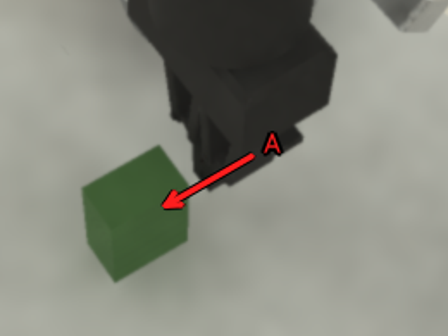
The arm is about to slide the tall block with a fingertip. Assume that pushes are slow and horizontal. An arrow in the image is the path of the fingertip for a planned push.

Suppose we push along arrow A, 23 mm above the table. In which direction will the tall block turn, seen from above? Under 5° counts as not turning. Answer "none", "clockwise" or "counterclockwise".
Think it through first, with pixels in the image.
The push goes from (251, 156) to (165, 205).
In the image, it goes mostly left.
The center of mass is at (136, 215). Projected to the push's height, it's at (136, 222).
The push's line passes through the center of mass.
Pushing left, through the center of mass, slides it with almost no turn.
Answer: none
